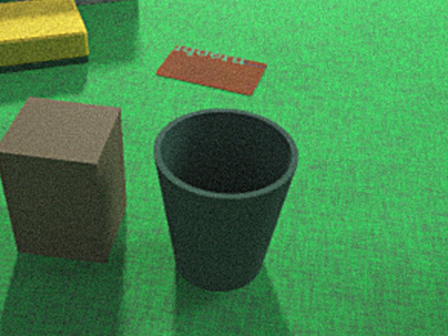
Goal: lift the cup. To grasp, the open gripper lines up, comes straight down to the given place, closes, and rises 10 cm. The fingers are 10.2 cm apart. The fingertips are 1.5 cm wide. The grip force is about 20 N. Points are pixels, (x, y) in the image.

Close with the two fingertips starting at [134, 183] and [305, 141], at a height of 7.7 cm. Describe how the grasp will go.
It's held firmly, and lifts cleanly.
